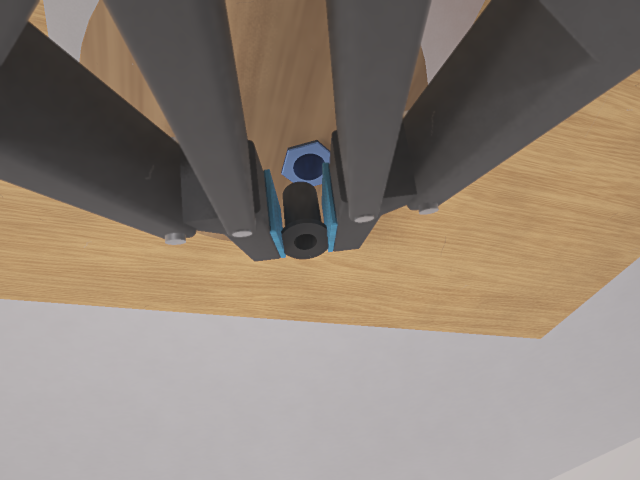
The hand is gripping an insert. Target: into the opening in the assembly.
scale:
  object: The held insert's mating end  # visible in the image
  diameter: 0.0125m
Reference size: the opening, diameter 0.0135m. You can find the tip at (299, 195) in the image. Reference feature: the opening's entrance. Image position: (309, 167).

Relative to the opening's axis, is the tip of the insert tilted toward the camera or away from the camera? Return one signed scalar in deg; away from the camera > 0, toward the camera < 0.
0
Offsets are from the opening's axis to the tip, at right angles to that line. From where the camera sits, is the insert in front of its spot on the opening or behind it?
in front
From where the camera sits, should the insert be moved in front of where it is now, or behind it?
behind
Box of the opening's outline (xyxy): [293, 153, 325, 180]
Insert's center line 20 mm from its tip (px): (304, 234)
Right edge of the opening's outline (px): (325, 164)
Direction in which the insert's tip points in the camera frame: [-0.11, -0.71, 0.69]
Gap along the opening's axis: 0.024 m
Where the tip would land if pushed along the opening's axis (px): (294, 156)
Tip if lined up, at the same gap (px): (316, 205)
